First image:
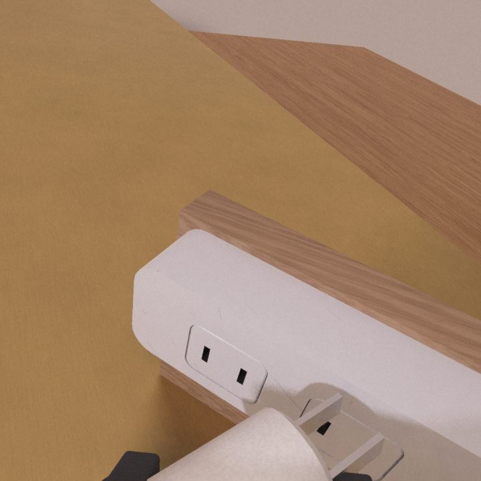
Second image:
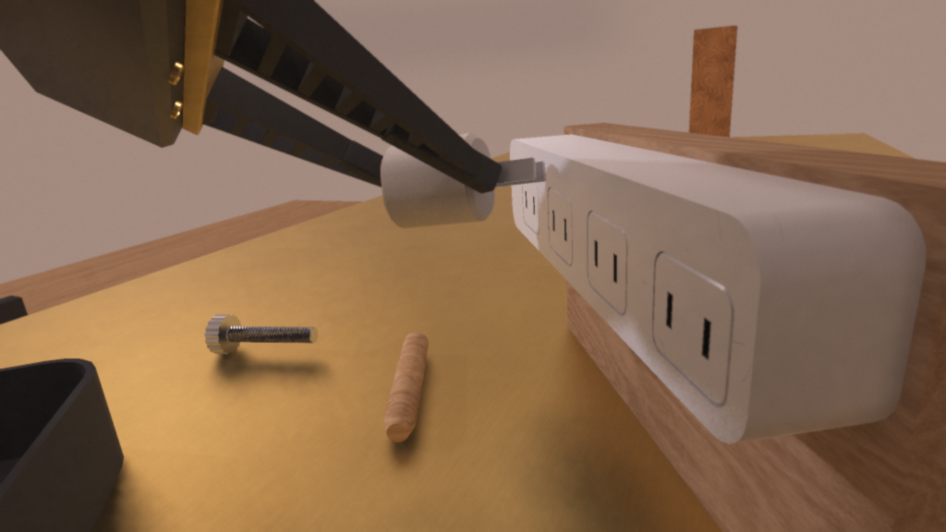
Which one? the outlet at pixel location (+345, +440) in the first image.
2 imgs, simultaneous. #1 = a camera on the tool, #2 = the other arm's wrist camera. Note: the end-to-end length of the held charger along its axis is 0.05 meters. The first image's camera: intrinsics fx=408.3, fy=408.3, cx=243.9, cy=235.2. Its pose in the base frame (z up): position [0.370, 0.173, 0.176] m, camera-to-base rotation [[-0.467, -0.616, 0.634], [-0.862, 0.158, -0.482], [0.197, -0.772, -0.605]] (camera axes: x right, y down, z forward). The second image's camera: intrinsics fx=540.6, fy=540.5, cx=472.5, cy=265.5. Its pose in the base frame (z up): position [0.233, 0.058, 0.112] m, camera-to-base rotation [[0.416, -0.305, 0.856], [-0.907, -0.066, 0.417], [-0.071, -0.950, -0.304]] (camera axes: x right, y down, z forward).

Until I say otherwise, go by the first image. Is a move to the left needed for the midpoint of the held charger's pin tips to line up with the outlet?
Yes

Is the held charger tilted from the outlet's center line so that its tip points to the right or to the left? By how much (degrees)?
28° right

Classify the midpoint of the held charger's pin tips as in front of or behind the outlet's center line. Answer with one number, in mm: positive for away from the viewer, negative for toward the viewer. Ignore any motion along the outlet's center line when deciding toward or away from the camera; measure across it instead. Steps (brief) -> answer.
The first image: tip at [359, 421], outlet at [345, 440]
The second image: tip at [540, 169], outlet at [559, 225]
Let g be the gap along the axis, d the offset away from the first image's camera, and s the offset to the right in the first image
s ≈ 1.8 mm
In the first image it looks -5.4 mm out along the axis: 0.83 g + 0.55 d = -5.4
In the second image it looks -17.4 mm across the axis (down is positive): 1.0 d + 0.08 s = -17.4
Solving: g = 5.1 mm, d = -17.5 mm
Final answer: -17.5

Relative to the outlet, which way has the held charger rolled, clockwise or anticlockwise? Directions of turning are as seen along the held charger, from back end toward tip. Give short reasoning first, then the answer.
Across its tip, its midline runs from [338, 399] to [383, 444]
Matched to the outlet, that would run from [339, 395] to [381, 448]
So it's rolled about 14° anticlockwise
Final answer: Anticlockwise
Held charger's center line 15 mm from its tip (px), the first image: [312, 455]
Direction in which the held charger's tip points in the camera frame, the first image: [0.83, -0.29, 0.48]
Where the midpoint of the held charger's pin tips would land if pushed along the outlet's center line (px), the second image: [556, 168]
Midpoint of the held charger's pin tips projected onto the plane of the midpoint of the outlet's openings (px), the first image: [365, 404]
